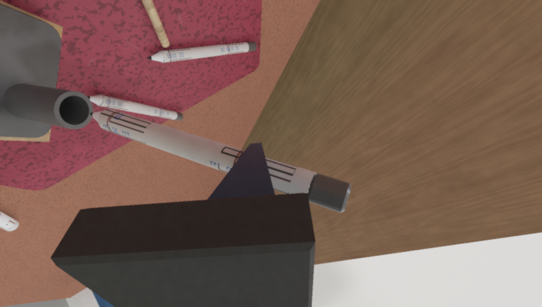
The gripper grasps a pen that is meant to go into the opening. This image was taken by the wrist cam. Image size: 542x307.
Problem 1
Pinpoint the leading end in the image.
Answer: [91, 113]
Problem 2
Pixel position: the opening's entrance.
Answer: [74, 110]
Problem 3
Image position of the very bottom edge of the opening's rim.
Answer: [72, 124]
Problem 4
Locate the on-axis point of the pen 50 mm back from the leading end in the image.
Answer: [165, 138]
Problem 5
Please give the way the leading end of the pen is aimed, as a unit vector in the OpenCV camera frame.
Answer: [-0.90, -0.27, 0.34]
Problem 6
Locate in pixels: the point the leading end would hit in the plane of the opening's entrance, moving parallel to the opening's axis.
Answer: [66, 109]
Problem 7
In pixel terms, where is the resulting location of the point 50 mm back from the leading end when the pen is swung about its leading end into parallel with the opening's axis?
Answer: [168, 127]
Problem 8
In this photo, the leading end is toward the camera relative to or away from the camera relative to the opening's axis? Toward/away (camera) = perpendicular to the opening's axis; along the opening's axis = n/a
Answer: toward
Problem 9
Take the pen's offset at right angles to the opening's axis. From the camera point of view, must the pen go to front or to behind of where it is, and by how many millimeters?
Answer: To behind, 5 mm
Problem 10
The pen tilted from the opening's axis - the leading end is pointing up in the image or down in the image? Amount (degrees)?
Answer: up, 6 degrees
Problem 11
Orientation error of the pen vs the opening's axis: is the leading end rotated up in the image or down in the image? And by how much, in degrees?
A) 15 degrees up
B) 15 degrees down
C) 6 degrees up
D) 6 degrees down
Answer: C
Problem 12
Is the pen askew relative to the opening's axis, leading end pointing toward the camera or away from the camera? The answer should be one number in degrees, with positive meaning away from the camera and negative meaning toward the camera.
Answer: 1
